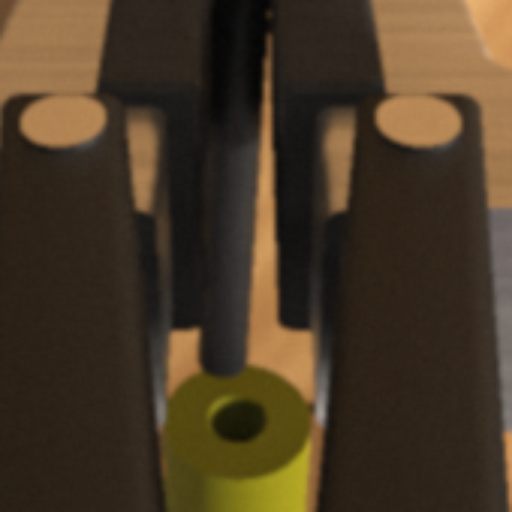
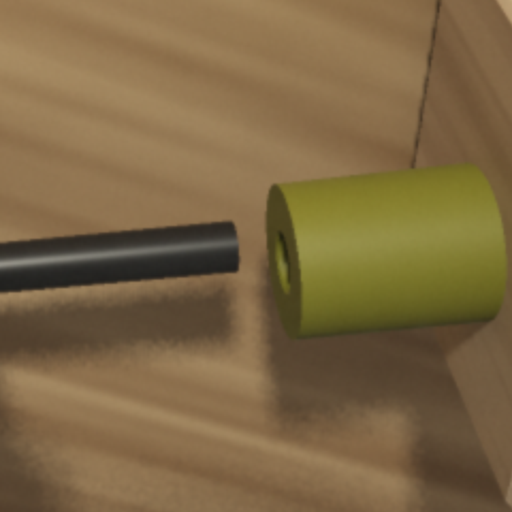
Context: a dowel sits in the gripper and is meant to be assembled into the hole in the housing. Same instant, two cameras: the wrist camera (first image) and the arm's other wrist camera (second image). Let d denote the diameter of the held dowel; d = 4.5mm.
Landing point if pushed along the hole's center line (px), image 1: (221, 385)
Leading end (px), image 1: (222, 359)
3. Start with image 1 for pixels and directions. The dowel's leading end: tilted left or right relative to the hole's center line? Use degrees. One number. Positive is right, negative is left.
-1
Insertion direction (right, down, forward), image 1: [-0.03, 0.89, 0.46]
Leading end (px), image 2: (234, 246)
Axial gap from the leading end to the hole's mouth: 3 mm
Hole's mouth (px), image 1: (237, 418)
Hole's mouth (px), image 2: (283, 261)
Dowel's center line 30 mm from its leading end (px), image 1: (237, 75)
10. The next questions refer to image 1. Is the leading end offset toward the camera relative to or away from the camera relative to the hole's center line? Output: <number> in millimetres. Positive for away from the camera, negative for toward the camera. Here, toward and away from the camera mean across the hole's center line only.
4
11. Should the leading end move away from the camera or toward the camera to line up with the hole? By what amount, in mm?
Toward, 4 mm
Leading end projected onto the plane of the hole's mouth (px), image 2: (272, 242)
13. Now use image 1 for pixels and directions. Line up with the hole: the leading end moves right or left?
Right
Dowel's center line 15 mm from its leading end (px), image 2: (57, 262)
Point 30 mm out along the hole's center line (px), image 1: (247, 137)
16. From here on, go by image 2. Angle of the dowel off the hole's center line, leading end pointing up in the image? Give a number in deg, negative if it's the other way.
-1
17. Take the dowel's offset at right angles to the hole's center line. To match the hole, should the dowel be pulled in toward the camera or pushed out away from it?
Pulled in
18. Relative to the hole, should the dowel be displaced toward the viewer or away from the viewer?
Toward the viewer
